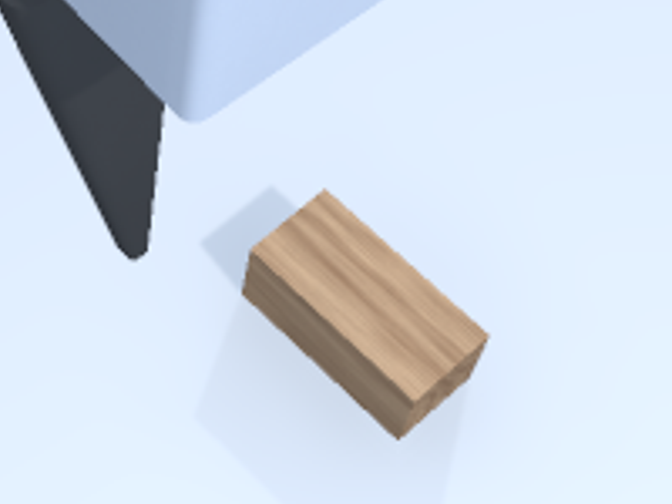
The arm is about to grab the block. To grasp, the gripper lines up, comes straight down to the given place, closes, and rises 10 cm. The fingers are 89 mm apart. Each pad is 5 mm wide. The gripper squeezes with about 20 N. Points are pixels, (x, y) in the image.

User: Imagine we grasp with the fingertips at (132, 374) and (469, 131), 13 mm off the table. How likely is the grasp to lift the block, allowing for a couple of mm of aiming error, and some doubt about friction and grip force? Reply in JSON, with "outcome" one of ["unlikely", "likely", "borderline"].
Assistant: {"outcome": "likely"}
